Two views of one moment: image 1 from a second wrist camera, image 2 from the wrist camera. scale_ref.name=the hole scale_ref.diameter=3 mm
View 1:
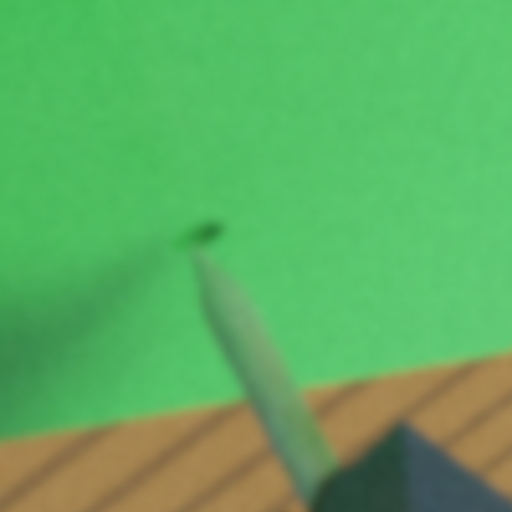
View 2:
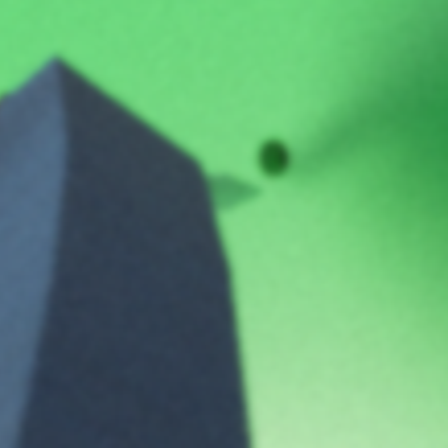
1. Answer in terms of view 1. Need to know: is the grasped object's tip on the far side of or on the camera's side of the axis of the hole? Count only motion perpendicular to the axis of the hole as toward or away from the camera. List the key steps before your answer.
View 1: tip at x=193, y=245, hole at x=197, y=237
View 2: tip at x=262, y=191, hole at x=273, y=158
Let g be the gap along the axis, d the offset away from view 1's camera, and s the offset to the right in view 1
s ≈ -0.4 mm
In view 1 it looks 0.3 mm out along the axis: 0.92 g + 0.4 d = 0.3
In view 2 it looks 2.3 mm across the axis (down is positive): -0.97 d - 0.25 s = 2.3
Solving: g = 1.3 mm, d = -2.3 mm
=> camera's side
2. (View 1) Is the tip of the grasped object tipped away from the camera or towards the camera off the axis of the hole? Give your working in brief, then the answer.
Tip at x=193, y=245
10 mm back along its center line: x=274, y=398
If it were straight, that would be at x=255, y=404
The difference has a component of 3.0 px away from the camera
At about 6.52 px/mm, that's 3.0 / 6.52 = 0.5 mm
Its back end leans asin(0.5 / 10) = 3° that way, so its tip points towards the camera
=> towards
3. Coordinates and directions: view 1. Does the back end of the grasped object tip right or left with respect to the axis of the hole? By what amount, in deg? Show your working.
Tip at x=193, y=245
10 mm back along its center line: x=274, y=398
If it were straight, that would be at x=255, y=404
The difference has a component of 20.6 px right
At about 19.59 px/mm, that's 20.6 / 19.59 = 1.1 mm
Its back end leans asin(1.1 / 10) = 6° that way, so its tip points left
=> right, 6 degrees
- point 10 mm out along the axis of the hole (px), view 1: x=258, y=393
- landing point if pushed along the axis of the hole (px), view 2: x=273, y=190
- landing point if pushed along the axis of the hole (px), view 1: x=185, y=224
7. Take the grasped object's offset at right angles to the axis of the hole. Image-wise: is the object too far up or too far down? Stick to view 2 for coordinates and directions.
Too far down
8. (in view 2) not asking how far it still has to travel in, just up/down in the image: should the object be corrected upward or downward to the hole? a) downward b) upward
b
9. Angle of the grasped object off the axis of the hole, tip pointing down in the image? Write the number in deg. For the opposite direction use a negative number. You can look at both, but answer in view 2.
4
